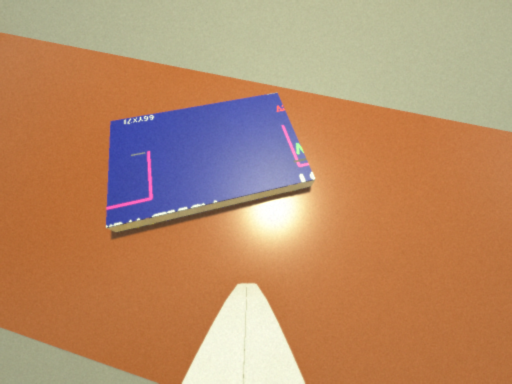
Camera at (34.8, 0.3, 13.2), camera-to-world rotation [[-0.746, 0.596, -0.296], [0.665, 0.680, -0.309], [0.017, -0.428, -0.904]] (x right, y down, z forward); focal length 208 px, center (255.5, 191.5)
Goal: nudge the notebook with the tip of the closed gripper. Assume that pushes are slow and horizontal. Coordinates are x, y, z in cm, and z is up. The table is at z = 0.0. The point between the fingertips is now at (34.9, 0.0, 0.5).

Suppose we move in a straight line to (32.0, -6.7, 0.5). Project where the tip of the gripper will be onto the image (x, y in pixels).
(216, 178)

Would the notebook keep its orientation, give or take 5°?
Yes
